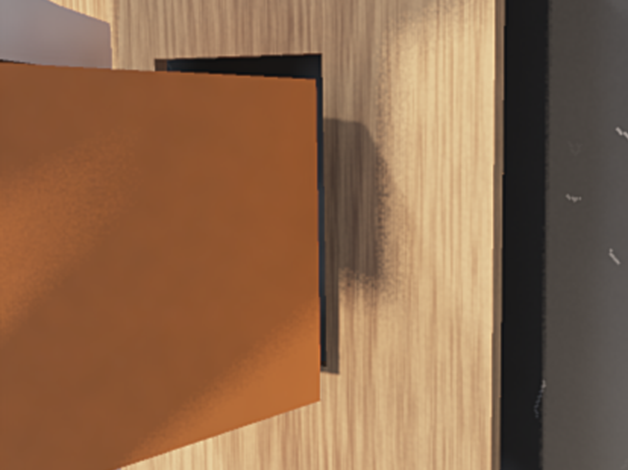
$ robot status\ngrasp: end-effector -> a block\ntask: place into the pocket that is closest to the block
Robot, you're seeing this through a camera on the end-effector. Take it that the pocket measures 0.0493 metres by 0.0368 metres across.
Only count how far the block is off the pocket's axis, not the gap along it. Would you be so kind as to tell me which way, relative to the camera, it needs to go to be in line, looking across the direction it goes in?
Away from the camera
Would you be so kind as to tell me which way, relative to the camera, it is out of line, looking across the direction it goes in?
Toward the camera
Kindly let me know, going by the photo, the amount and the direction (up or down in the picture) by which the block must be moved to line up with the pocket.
Up, 4 mm
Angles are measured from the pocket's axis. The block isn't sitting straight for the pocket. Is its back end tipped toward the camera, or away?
Away
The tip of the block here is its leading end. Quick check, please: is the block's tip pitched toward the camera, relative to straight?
Yes
